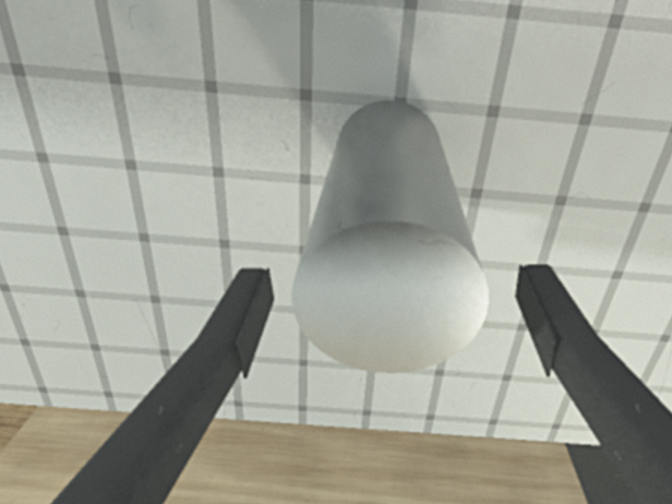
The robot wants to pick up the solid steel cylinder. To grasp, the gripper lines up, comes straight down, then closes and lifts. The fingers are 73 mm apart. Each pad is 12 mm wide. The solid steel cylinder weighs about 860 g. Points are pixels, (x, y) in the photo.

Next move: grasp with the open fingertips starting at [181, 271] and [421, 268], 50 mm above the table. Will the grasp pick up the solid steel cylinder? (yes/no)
no
